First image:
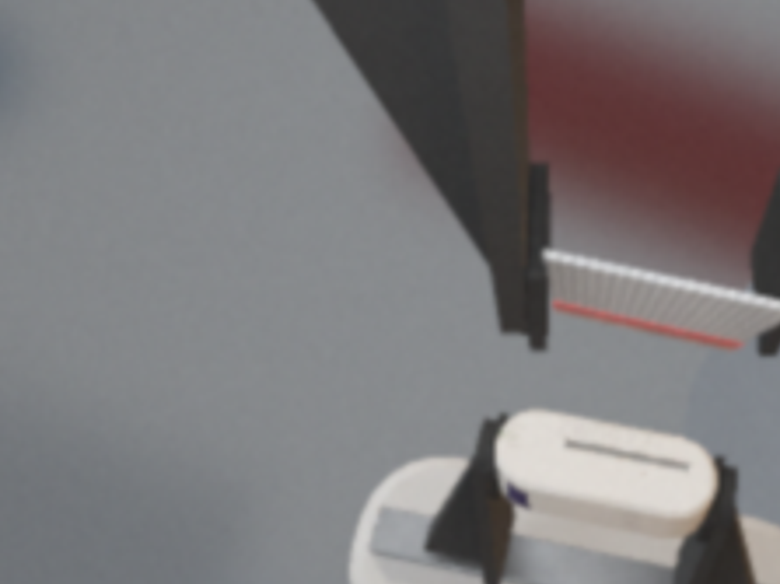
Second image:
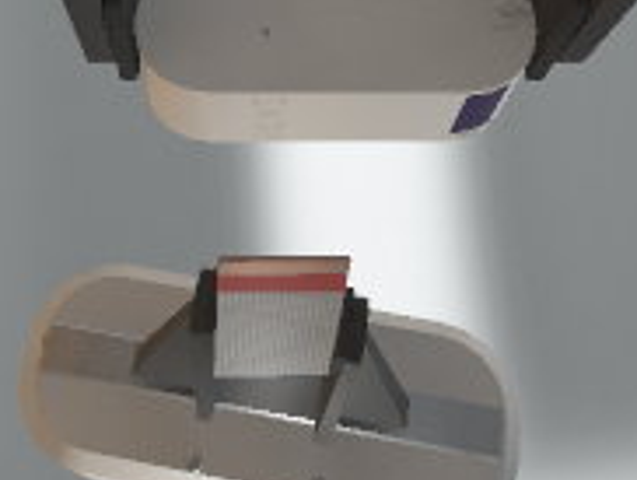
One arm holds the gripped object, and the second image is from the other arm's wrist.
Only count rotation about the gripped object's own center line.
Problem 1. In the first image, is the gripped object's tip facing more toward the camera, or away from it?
away

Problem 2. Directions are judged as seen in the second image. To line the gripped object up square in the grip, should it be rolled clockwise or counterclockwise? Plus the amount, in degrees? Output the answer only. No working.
12° clockwise
